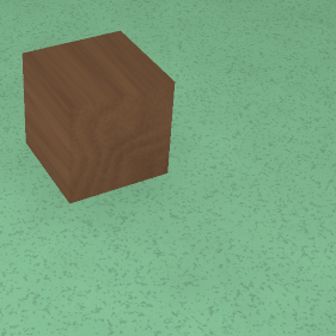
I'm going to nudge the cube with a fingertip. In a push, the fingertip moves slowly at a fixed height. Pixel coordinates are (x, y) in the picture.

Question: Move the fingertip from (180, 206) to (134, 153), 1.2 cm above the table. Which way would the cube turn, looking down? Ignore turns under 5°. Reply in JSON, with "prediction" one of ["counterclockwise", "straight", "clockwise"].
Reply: {"prediction": "counterclockwise"}
